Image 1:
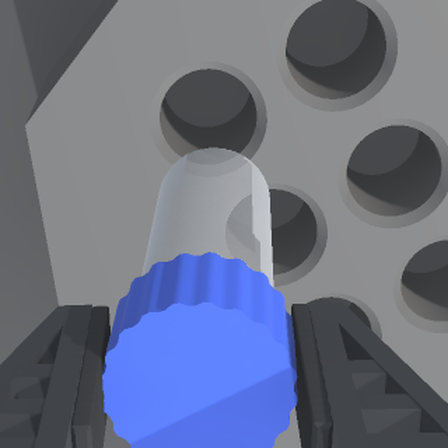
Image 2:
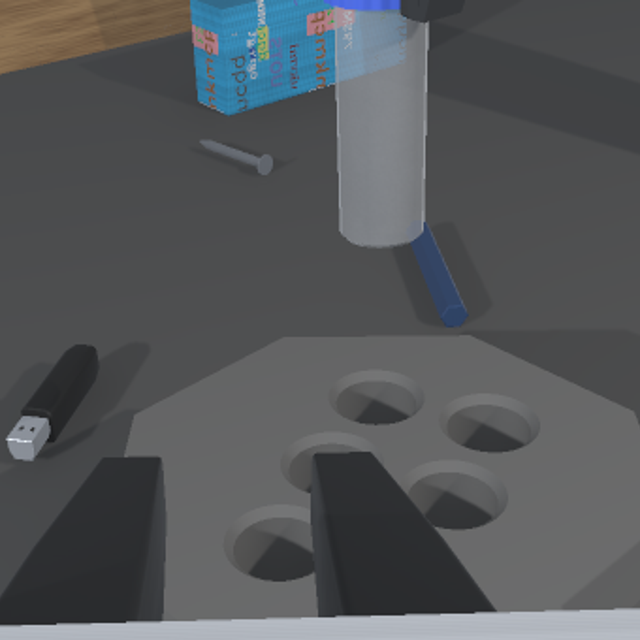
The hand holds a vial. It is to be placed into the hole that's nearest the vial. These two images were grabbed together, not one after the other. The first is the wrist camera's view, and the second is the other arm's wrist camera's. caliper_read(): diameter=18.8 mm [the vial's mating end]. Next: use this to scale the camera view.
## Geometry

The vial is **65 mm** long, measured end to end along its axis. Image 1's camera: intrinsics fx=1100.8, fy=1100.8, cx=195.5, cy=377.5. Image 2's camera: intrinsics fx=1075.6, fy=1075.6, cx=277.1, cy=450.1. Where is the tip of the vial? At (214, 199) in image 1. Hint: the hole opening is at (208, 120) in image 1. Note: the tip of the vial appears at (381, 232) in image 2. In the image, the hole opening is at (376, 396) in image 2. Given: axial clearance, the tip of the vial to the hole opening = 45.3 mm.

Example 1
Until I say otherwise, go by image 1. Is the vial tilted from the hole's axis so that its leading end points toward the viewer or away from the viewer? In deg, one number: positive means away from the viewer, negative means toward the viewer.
0
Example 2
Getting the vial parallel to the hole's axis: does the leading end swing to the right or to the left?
Left
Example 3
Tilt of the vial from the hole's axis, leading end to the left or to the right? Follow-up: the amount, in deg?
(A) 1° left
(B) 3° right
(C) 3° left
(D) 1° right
B
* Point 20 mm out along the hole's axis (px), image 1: (209, 151)
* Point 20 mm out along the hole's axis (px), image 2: (378, 327)
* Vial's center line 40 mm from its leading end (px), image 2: (381, 48)
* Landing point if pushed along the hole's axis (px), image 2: (377, 397)
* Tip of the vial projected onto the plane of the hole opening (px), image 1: (210, 120)
